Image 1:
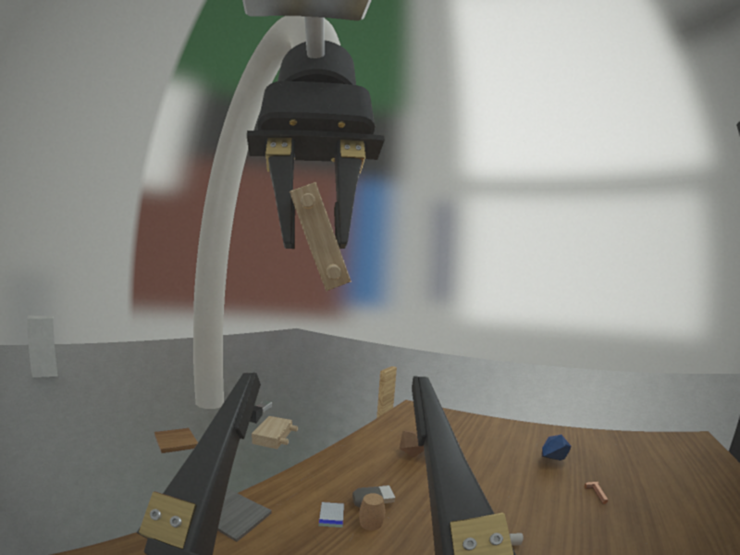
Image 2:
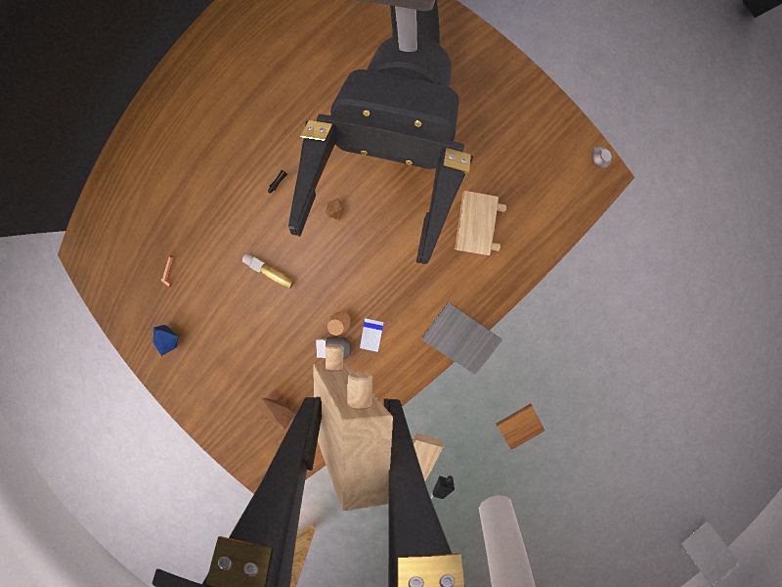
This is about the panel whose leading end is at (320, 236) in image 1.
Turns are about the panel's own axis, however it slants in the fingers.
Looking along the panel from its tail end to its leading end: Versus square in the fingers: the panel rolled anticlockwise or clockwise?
clockwise
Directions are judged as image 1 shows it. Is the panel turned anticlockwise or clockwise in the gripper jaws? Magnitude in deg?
21° anticlockwise
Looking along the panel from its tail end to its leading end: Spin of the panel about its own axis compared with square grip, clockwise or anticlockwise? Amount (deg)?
21° clockwise
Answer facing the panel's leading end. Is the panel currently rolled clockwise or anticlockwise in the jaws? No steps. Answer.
anticlockwise
